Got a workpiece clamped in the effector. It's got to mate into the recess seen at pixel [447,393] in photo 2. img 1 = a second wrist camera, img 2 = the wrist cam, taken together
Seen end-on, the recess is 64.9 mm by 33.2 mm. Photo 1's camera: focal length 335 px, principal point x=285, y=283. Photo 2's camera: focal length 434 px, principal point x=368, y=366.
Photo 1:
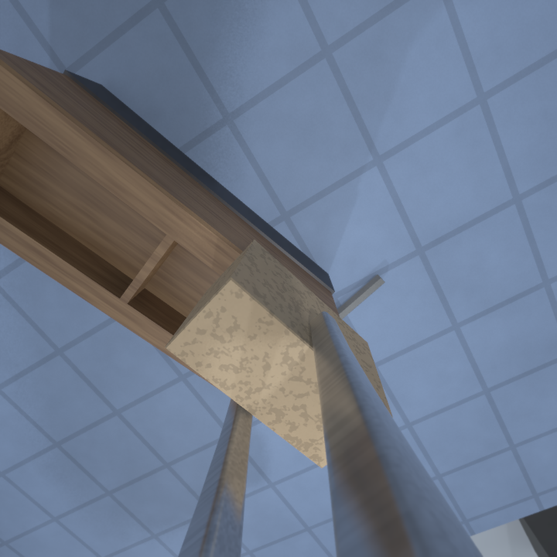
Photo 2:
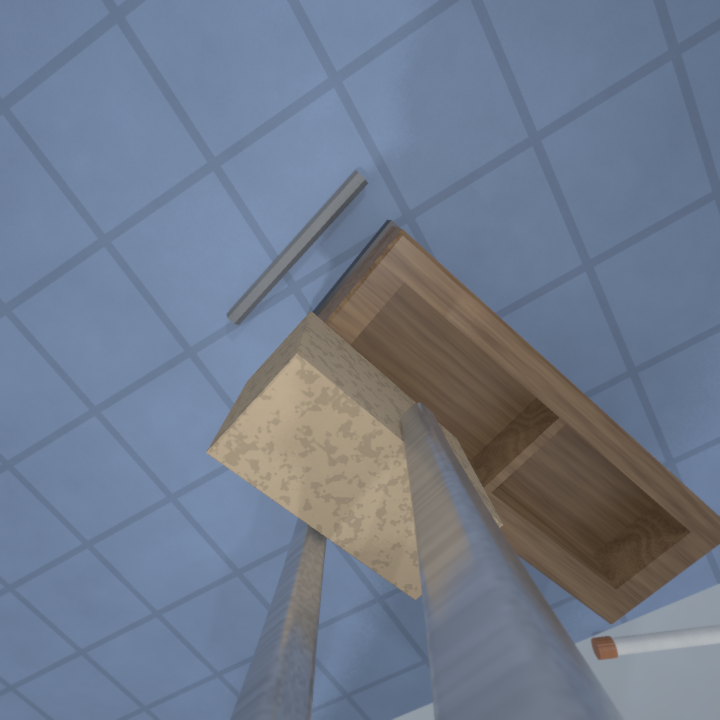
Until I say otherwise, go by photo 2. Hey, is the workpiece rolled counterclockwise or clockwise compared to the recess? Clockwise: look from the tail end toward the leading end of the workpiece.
clockwise

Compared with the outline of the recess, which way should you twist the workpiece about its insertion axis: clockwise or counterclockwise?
Twist it counterclockwise.

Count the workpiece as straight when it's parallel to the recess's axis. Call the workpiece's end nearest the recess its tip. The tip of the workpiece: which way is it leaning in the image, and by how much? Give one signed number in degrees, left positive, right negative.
3.0°

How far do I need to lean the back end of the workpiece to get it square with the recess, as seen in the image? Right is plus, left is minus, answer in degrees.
-3.0°
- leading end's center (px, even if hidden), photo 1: x=288, y=316
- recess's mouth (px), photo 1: x=218, y=322
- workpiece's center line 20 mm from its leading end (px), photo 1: x=285, y=343
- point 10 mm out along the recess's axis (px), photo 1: x=213, y=334
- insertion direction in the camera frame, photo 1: [0.00, -0.34, 0.94]
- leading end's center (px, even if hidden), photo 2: x=356, y=410
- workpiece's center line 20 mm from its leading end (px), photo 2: x=358, y=442
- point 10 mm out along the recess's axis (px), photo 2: x=453, y=406
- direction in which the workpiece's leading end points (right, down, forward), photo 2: [-0.06, -0.32, 0.95]
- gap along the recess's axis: 3.0 mm
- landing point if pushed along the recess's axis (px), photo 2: x=356, y=406
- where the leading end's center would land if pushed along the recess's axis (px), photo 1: x=288, y=313

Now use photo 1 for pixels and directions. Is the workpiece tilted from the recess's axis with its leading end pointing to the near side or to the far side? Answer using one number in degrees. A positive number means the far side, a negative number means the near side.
-1.0
